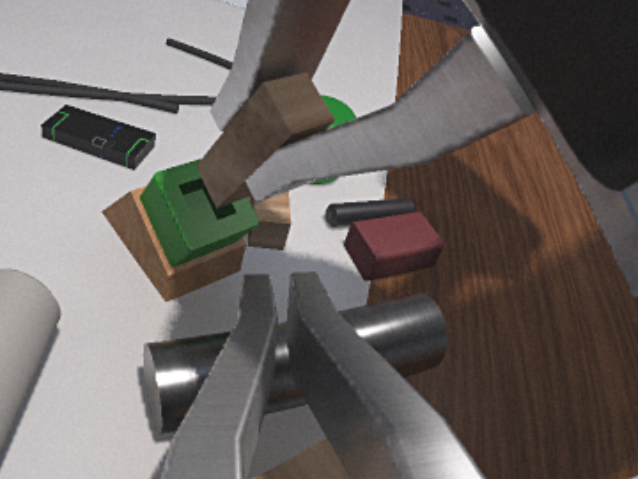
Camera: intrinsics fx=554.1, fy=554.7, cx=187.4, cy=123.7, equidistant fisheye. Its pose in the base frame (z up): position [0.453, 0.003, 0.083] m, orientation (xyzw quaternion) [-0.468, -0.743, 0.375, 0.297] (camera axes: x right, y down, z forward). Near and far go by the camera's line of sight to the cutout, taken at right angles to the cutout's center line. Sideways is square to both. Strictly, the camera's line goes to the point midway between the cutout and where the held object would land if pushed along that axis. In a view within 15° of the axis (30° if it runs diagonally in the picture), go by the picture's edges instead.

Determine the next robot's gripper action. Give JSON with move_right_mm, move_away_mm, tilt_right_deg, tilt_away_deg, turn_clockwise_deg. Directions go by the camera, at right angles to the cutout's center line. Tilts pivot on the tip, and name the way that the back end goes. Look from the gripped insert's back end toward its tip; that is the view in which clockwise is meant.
{"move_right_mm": 0.1, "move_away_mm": 0.0, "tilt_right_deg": 0, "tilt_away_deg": 0, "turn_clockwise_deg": 0}
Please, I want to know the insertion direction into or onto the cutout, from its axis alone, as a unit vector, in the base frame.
[-0.28, -0.39, -0.88]
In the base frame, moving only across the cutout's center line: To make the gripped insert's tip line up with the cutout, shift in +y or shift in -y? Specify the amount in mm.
0 mm
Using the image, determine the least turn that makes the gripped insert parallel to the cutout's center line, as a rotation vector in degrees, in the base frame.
[0, 0, 0]
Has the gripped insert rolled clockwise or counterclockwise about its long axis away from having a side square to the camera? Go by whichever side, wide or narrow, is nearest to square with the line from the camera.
clockwise
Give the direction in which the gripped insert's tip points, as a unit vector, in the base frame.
[-0.27, -0.40, -0.88]
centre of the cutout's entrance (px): (207, 199)
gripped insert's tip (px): (225, 180)
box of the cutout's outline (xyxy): [178, 172, 237, 227]
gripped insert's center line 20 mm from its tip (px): (257, 147)
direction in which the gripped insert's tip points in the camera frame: [-0.34, 0.49, 0.80]
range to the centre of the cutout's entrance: 16.5 cm
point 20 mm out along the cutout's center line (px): (235, 171)
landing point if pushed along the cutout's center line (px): (207, 199)
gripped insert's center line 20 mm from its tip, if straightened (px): (257, 147)
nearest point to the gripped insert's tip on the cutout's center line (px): (225, 180)
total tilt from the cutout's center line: 0 degrees
